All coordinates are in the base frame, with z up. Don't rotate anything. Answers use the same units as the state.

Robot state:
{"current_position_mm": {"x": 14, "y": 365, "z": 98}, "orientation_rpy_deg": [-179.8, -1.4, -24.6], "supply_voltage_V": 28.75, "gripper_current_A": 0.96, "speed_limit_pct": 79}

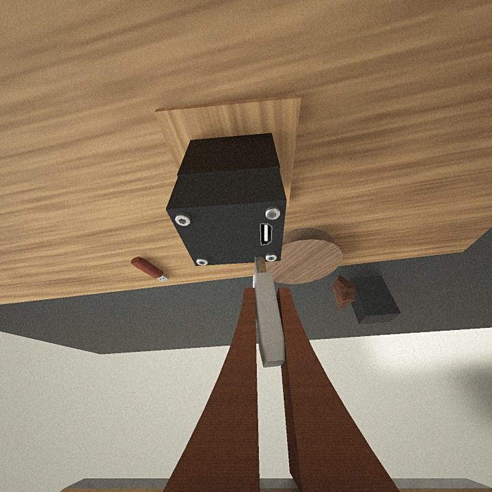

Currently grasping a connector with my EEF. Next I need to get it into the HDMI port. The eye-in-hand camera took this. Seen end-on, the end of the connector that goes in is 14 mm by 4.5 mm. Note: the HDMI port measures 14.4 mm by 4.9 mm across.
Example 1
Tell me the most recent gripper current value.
0.96 A
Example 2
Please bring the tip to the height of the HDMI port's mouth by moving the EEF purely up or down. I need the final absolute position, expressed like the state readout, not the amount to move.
{"x": 14, "y": 365, "z": 87}
